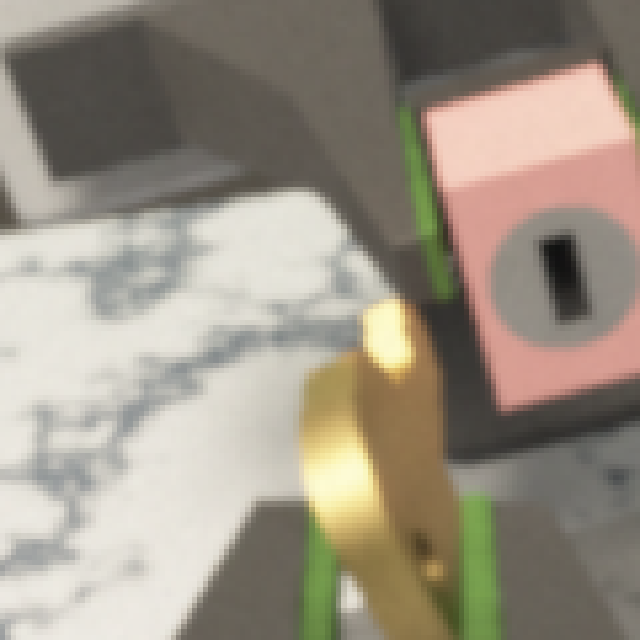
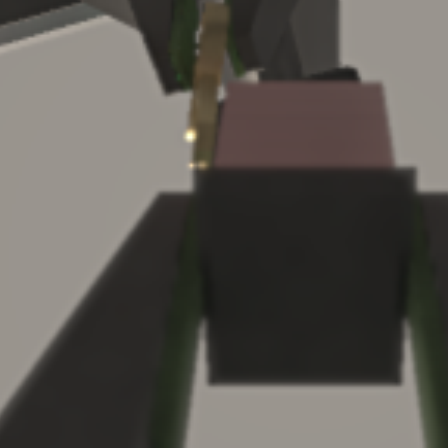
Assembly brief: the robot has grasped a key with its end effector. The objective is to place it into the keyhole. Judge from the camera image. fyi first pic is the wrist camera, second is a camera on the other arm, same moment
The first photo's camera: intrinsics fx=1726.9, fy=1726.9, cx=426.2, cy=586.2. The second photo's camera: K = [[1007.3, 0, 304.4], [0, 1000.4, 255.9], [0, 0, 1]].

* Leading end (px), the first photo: [402, 322]
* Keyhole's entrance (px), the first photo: [565, 278]
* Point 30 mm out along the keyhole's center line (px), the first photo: [621, 444]
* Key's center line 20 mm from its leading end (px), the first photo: [402, 449]
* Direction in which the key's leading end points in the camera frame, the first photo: [-0.01, -0.55, 0.83]
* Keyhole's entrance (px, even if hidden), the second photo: [304, 169]
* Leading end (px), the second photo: [202, 158]
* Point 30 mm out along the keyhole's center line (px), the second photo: [304, 63]
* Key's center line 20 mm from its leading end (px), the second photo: [205, 95]
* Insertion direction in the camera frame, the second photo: [0.00, 0.56, -0.83]
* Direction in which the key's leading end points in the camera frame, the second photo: [0.06, 0.55, -0.83]
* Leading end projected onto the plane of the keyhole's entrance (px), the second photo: [189, 231]
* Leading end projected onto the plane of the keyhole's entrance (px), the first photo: [390, 232]
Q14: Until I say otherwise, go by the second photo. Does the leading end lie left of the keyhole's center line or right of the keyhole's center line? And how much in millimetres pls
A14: Left, 12 mm
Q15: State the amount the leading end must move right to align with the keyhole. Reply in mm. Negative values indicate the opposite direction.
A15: 12
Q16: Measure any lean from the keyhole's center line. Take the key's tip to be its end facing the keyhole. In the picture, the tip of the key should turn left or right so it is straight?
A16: left
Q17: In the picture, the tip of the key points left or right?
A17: right
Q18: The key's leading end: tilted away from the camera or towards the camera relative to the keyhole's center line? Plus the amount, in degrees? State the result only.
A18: Towards, 1°
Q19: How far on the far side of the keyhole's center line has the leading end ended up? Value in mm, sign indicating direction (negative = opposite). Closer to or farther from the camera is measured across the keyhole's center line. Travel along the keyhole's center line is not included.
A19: 10
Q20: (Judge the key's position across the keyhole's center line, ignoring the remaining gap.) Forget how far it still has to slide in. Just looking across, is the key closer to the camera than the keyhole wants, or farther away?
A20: farther away
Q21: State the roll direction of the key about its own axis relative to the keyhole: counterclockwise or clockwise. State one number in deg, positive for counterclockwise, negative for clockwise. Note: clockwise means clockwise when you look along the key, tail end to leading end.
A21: 11
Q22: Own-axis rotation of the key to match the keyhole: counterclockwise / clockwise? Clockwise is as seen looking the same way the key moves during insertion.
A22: Clockwise
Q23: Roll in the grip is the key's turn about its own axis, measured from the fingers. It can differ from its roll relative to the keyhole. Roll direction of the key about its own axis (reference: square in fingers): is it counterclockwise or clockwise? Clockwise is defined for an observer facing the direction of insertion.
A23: Counterclockwise
